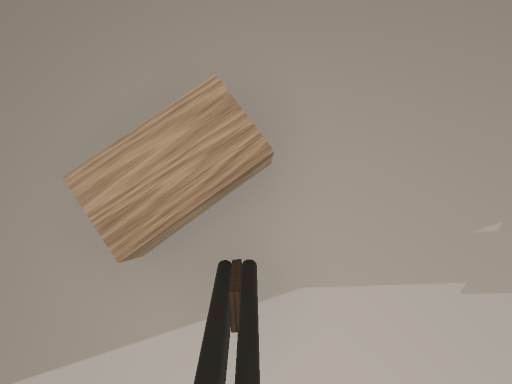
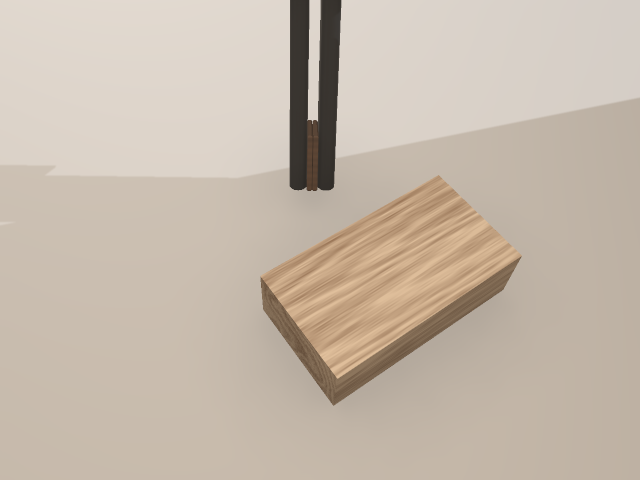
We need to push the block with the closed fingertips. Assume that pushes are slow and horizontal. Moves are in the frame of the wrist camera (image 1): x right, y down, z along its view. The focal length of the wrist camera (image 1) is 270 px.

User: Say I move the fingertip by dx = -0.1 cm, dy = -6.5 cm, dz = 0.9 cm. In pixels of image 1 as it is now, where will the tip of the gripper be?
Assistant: (236, 151)

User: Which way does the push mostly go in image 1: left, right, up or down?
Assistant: up

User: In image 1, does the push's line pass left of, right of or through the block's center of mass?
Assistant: Right of it

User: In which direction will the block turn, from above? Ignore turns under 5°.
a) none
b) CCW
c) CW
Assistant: b
